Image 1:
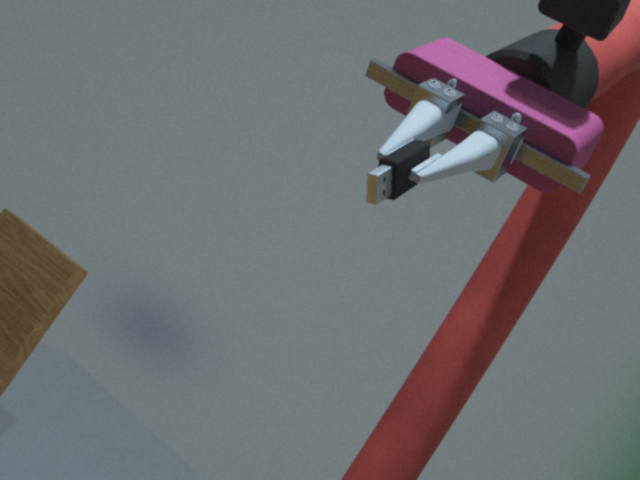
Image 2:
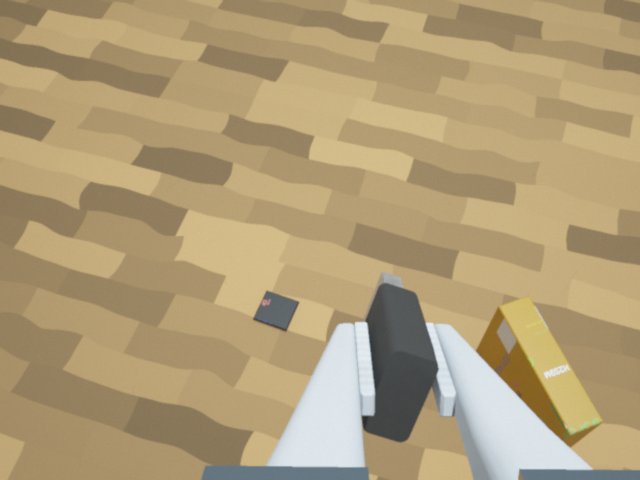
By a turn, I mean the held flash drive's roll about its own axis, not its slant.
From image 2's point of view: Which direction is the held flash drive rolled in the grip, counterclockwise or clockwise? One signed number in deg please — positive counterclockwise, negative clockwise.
-19
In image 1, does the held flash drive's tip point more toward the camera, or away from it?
toward
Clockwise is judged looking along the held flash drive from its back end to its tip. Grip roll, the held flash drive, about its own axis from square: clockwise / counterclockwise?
clockwise
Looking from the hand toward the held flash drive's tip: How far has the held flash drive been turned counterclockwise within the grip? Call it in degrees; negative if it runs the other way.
-19
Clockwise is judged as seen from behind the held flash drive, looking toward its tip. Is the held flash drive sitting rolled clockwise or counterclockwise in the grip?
clockwise
